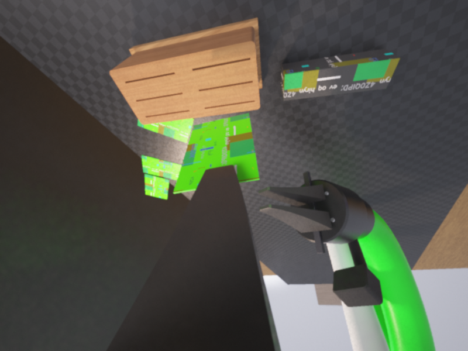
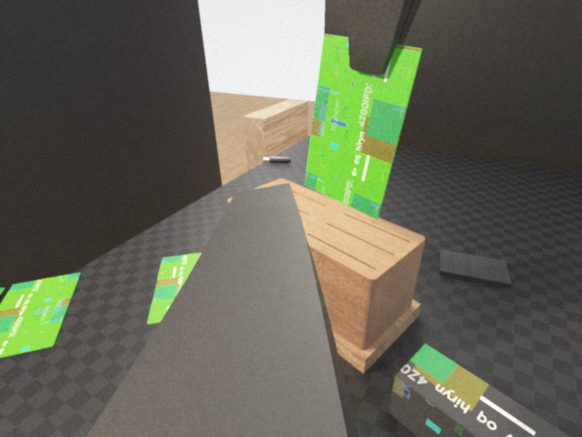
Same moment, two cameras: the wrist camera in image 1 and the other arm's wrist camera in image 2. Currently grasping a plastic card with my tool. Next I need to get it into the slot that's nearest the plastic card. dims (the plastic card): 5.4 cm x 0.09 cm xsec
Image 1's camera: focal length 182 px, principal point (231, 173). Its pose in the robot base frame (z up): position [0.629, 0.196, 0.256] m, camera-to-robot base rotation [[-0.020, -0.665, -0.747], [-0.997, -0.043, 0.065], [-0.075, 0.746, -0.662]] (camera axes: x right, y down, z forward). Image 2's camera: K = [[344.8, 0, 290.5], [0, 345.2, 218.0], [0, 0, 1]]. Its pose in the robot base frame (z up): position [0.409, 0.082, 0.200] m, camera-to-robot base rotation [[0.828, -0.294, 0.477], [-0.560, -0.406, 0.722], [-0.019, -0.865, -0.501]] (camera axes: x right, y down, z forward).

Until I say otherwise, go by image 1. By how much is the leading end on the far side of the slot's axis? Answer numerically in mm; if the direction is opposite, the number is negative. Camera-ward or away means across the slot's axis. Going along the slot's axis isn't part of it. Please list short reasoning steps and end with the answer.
Image 1: leading end at (220, 119), slot at (228, 104)
Image 2: leading end at (338, 201), slot at (339, 250)
Let g be the gap along the axis, d the offset away from image 1's camera, and s the offset to the right in image 1
s ≈ -5.3 mm
In image 1 it looks 14.4 mm out along the axis: 0.47 g + 0.88 d + 0.02 s = 14.4
In image 2 it looks 29.1 mm out along the axis: 0.82 g - 0.29 d - 0.49 s = 29.1
Solving: g = 32.1 mm, d = -0.7 mm
Answer: -0.7
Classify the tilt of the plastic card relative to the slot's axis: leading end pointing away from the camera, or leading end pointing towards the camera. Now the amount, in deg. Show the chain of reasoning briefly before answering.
If it were straight, the plastic card would be seen about 33° from end-on
It's seen about 27° from end-on
Its tail end leans 33 - 27 = 6° towards the camera, so its leading end points away from the camera
Answer: away, 6°
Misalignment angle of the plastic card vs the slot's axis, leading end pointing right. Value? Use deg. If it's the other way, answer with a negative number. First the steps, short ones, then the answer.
Leading end at (220, 119)
50 mm back along its center line: (217, 151)
If it were straight, that would be at (213, 155)
The difference has a component of 3.7 px right
At about 1.33 px/mm, that's 3.7 / 1.33 = 2.8 mm
Its tail end leans asin(2.8 / 50) = 3° that way, so its leading end points left
Answer: -3
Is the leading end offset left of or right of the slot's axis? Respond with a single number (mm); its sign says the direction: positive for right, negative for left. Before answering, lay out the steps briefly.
Leading end at (220, 119), slot at (228, 104)
Gap along the axis ≈ 32.1 mm
Pushed straight in, it lands at (224, 103)
Its miss has a component of 5.0 px left
Scale that way ≈ 0.94 px/mm
Offset = 5.0 / 0.94 = 5.3 mm
Answer: -5.3
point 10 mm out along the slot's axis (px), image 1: (228, 109)
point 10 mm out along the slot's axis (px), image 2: (339, 236)
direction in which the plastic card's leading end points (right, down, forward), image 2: [-0.10, 0.85, 0.51]
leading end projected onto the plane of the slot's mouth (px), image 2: (335, 245)
